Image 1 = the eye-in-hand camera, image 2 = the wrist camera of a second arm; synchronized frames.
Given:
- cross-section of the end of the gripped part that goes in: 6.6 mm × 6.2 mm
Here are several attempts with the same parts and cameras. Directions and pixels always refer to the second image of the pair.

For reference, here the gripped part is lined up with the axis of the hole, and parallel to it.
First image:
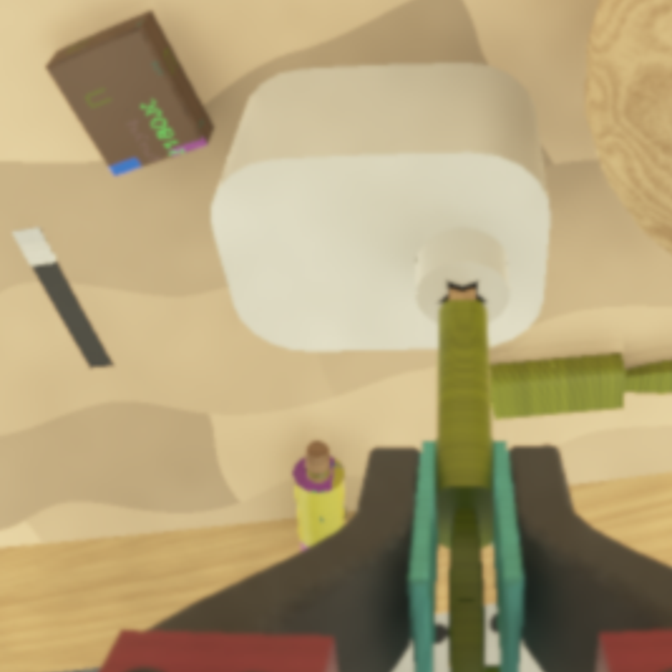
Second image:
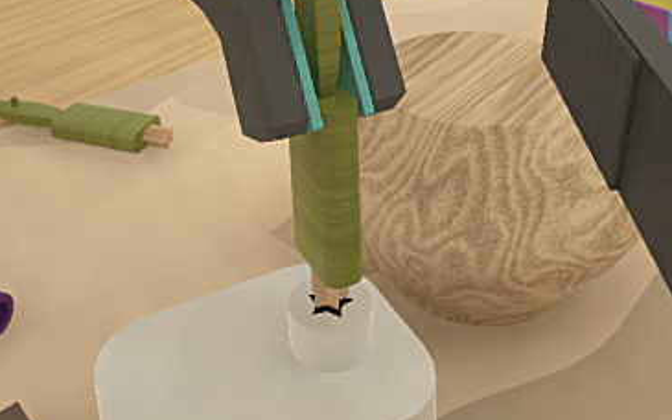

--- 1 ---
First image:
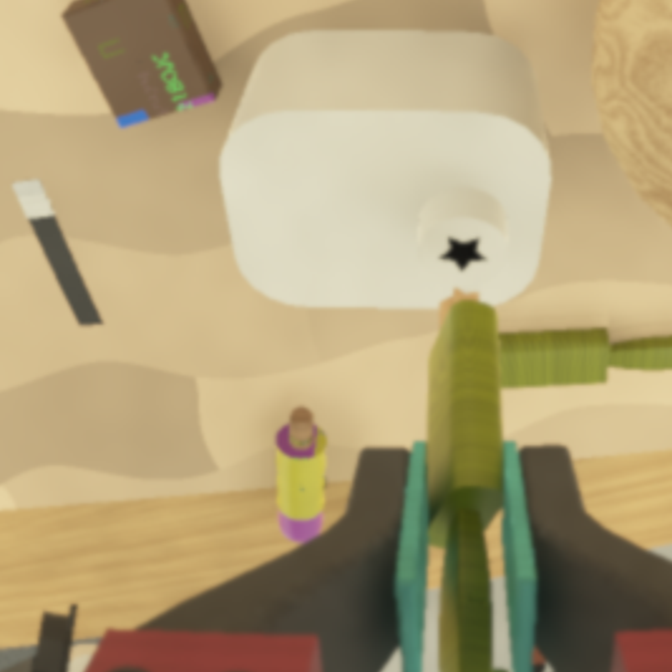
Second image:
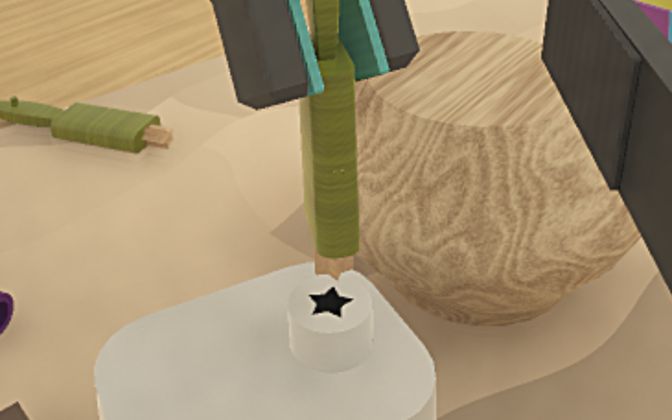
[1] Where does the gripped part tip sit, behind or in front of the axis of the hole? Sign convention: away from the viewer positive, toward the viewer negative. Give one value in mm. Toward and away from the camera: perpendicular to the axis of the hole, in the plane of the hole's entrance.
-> -2
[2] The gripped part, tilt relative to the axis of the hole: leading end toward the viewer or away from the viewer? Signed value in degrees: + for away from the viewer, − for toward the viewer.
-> 0
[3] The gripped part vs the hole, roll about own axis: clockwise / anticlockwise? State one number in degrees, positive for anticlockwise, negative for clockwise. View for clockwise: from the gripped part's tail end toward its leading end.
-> -15
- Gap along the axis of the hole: 9 mm

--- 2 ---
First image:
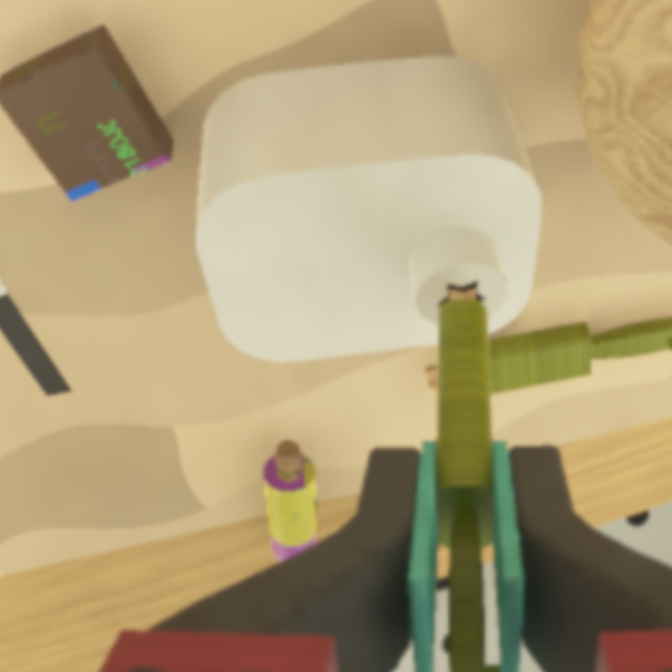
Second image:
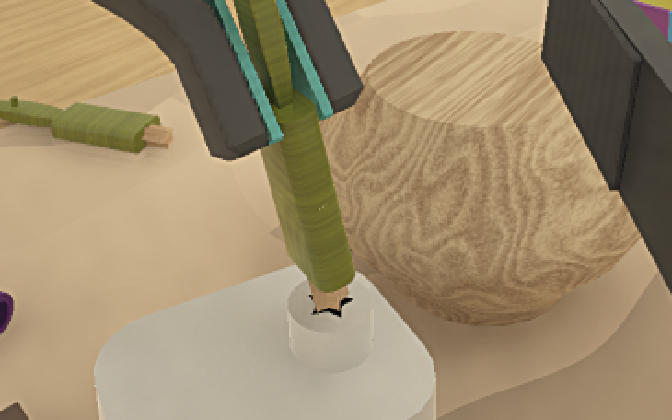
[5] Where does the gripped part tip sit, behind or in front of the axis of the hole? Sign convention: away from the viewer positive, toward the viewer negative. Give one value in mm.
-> 0
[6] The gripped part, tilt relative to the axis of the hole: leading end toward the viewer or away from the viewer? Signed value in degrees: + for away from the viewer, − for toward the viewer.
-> 1
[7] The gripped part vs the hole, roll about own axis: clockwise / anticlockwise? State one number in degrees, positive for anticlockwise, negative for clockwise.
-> 2
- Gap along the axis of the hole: 1 mm
